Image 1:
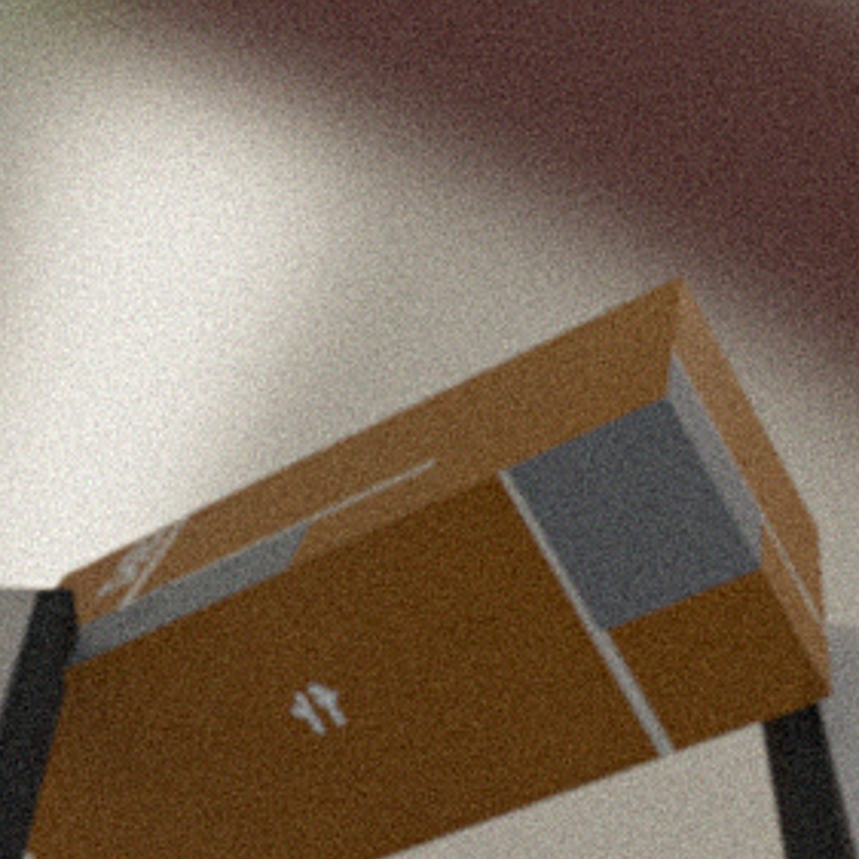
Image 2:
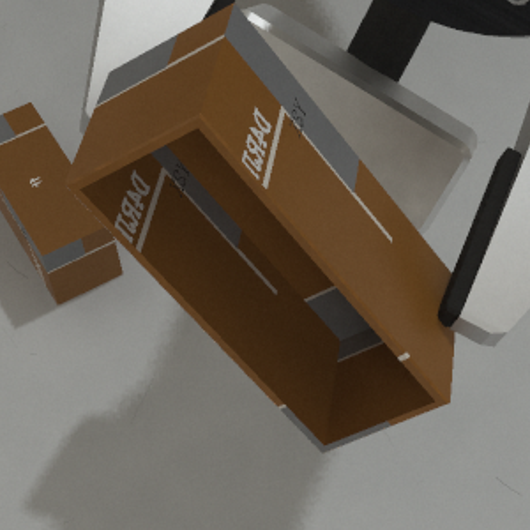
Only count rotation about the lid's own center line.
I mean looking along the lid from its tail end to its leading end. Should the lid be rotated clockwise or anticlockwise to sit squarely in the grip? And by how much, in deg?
clockwise, 32°
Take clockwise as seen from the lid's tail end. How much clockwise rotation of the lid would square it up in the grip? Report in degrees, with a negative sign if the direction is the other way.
32
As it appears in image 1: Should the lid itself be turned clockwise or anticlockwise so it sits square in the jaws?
clockwise
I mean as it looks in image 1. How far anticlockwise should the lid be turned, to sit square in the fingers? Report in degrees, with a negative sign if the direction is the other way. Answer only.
-32
